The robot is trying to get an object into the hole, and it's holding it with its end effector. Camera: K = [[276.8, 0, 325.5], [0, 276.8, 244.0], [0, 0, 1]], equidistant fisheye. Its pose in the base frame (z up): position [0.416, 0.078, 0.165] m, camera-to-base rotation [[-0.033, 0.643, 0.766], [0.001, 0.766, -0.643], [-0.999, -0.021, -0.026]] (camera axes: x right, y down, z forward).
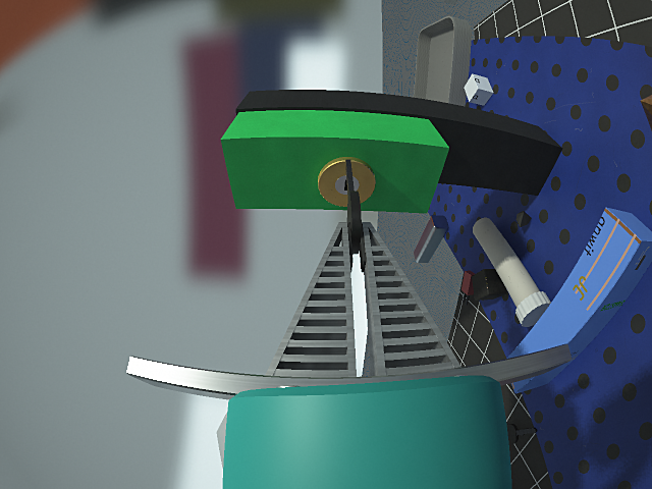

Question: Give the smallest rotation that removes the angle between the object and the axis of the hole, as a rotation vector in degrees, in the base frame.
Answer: [0, 0, 3]
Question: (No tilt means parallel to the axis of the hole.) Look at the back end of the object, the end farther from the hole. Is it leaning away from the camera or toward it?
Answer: Away
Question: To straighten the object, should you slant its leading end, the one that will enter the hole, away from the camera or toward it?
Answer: away
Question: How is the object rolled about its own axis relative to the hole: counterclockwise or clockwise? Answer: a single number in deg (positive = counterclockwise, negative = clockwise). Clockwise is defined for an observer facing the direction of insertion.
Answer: 3
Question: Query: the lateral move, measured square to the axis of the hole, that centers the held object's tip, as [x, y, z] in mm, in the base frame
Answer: [16.6, 0.4, -1.2]
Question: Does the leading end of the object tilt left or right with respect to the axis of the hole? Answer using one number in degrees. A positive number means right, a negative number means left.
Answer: 1
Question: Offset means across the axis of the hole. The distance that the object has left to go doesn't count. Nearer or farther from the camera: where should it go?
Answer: farther
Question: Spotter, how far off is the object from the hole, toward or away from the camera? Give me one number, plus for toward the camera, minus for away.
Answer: +16.6 mm
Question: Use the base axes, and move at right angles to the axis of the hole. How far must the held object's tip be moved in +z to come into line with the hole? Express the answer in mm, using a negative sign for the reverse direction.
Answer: -1.2
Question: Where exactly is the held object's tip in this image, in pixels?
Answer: (347, 161)
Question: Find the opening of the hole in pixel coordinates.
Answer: (347, 185)
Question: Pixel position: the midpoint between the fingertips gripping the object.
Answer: (354, 228)
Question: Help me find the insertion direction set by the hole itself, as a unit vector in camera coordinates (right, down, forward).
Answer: [0.00, -0.75, 0.66]
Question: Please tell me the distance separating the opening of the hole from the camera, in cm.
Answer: 14.8 cm
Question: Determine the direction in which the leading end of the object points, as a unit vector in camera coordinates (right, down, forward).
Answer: [0.00, -0.78, 0.62]
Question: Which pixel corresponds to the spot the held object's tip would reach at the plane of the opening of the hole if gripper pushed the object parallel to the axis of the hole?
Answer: (347, 158)
